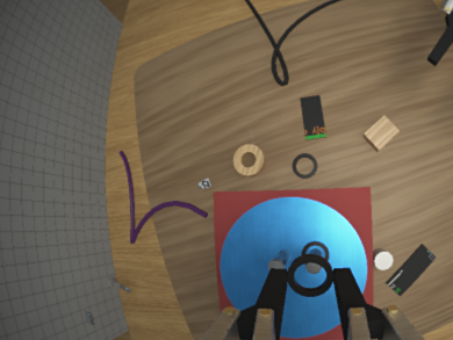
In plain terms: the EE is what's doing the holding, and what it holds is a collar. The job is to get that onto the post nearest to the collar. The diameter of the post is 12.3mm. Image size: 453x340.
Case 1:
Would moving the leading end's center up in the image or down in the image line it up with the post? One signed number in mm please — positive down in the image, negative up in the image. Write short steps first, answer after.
Leading end at (310, 274), post at (313, 266)
Gap along the axis ≈ 48.1 mm
Pushed straight on, it lands at (313, 259)
Its miss has a component of 7.5 px up in the image
Scale that way ≈ 1.28 px/mm
Offset = 7.5 / 1.28 = 5.9 mm
So: 5.9
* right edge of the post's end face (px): (320, 266)
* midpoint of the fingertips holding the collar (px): (310, 276)
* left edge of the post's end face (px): (307, 266)
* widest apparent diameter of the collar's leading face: 46 px
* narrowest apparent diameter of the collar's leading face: 40 px
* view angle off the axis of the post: 13 degrees
